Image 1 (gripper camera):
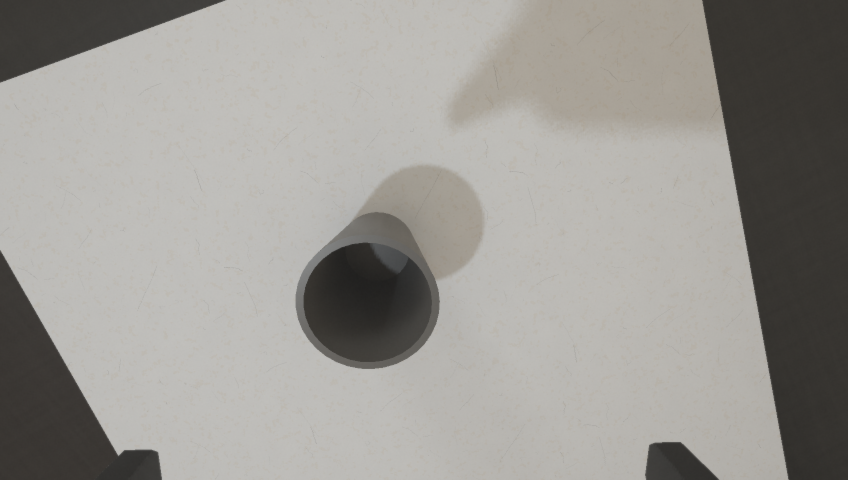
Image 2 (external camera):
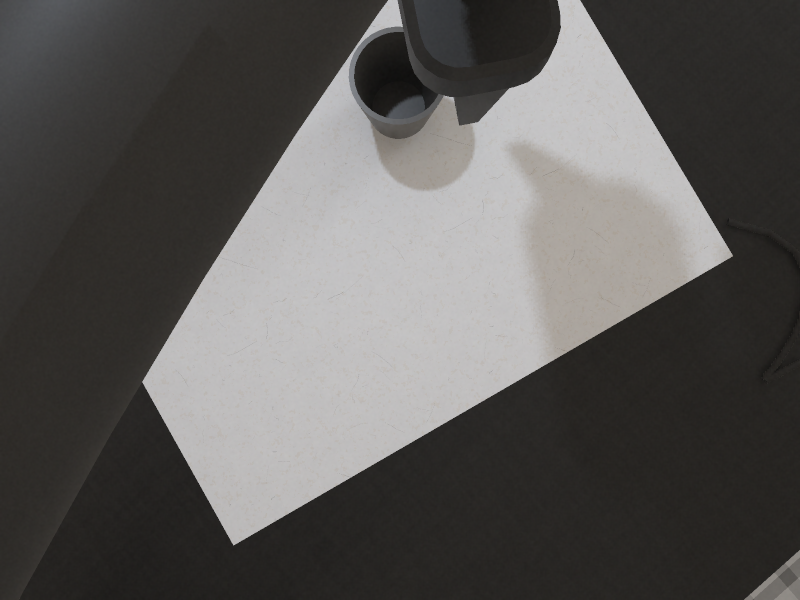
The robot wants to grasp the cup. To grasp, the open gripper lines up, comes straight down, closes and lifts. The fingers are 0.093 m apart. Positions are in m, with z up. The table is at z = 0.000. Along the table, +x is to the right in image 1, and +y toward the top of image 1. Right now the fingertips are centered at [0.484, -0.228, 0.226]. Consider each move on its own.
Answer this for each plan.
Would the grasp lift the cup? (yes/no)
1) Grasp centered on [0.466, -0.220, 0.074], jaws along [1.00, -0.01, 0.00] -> no
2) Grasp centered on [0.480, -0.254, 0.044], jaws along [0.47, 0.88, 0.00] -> yes
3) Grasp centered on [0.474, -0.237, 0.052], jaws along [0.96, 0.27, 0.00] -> yes
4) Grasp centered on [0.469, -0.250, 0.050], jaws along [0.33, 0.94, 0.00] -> yes
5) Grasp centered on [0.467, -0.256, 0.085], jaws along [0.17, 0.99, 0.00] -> yes
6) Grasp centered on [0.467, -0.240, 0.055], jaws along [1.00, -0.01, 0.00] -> yes
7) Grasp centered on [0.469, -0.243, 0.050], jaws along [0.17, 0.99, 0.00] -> yes
